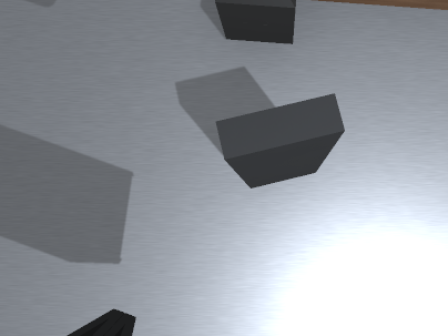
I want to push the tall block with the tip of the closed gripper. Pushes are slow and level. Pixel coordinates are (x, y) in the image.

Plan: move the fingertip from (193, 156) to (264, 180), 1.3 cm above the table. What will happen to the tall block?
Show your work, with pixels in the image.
In the image, it goes mostly right.
The center of mass is at (280, 154). Projected to the push's height, it's at (280, 167).
The push's line passes below the center of mass.
Pushing right, below the center of mass, turns it counterclockwise.
Answer: It slides, and turns counterclockwise by about 20° (seen from above).
